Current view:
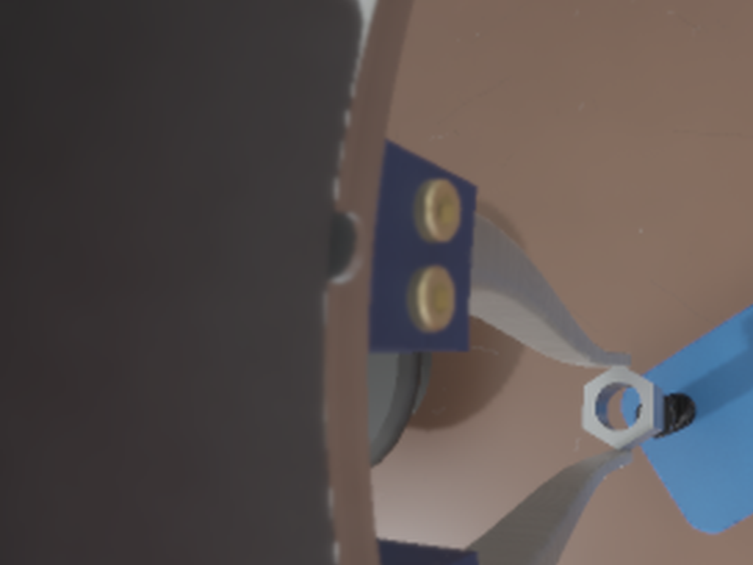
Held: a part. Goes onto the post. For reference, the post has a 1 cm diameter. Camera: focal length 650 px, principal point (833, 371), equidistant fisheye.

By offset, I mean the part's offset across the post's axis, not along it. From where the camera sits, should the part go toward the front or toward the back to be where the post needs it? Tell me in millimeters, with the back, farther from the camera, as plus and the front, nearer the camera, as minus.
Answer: -4.7 mm

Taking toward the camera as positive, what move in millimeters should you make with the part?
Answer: 4.7 mm

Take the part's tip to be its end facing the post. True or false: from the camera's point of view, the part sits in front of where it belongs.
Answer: False

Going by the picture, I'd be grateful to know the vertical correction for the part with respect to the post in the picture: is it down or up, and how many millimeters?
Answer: Down, 2.9 mm

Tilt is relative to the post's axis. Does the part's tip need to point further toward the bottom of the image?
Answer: No
